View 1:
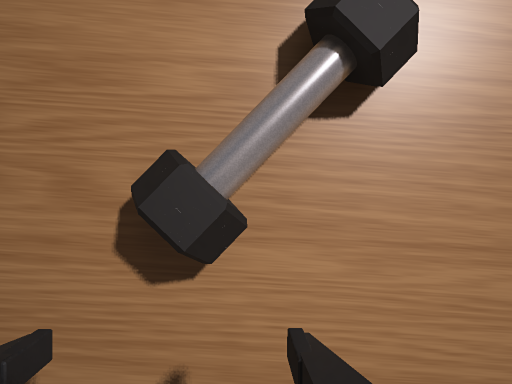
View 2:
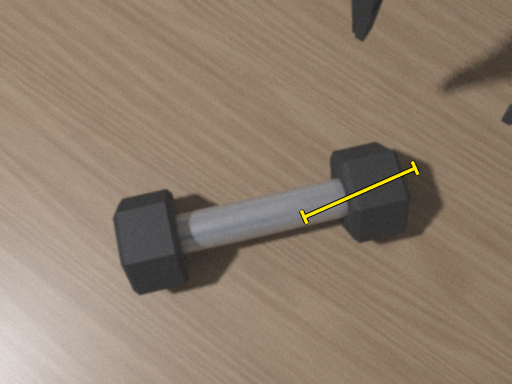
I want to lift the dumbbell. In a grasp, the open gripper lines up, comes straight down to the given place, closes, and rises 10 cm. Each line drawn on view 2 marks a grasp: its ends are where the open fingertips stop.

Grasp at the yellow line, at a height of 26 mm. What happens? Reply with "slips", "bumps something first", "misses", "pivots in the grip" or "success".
bumps something first
